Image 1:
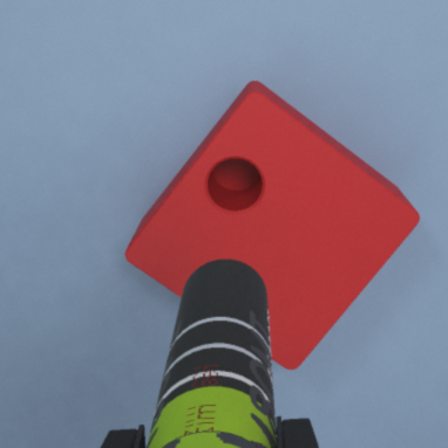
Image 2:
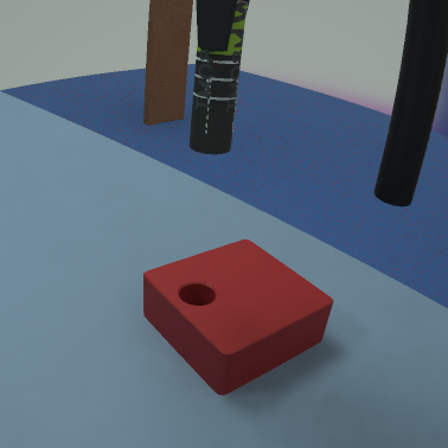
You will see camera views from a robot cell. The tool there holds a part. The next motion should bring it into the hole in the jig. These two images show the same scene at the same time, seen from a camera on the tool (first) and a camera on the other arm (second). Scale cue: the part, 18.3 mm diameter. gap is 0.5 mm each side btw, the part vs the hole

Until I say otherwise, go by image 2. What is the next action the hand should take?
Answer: It's lined up and straight, so guide it straight in.
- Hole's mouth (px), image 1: (235, 185)
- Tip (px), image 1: (225, 298)
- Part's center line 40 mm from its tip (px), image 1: (214, 430)
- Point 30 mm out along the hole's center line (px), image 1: (232, 216)
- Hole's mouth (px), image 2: (197, 293)
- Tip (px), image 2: (209, 147)
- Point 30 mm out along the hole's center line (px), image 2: (201, 244)
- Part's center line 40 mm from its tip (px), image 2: (218, 58)
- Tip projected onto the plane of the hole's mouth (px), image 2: (197, 293)
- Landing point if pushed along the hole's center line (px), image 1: (235, 185)
